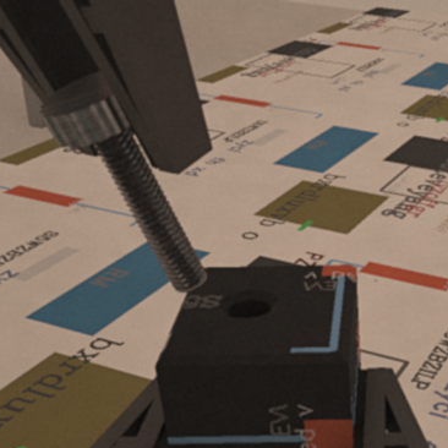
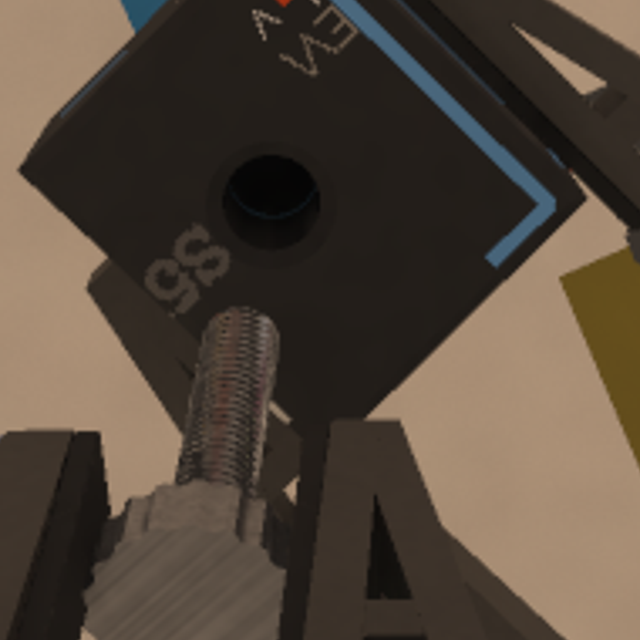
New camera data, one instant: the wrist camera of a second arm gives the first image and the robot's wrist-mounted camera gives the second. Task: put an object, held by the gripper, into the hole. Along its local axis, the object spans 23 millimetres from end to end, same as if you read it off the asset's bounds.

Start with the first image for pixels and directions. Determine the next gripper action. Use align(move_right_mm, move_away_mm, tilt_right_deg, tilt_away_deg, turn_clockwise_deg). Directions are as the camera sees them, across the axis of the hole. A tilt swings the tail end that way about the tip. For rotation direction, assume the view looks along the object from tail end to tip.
align(6.0, 1.9, 17, 5, 0)
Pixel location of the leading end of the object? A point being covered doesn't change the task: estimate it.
(191, 282)
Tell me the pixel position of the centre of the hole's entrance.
(248, 303)
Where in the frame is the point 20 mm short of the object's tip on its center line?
(103, 121)
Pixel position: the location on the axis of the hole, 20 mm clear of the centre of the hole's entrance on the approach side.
(228, 135)
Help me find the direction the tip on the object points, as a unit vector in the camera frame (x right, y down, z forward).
[0.29, 0.74, 0.61]
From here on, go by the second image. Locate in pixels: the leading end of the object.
(242, 337)
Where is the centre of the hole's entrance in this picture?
(271, 205)
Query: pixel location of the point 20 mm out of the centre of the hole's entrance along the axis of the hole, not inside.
(268, 287)
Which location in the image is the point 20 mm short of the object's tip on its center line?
(200, 570)
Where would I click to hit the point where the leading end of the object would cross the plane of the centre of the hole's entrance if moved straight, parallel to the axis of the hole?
(243, 317)
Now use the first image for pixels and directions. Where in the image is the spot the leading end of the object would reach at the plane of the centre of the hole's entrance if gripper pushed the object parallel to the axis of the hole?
(196, 318)
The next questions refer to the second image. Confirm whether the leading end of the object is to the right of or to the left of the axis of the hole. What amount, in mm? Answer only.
Left, 2 mm
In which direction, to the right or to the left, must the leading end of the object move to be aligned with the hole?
Right
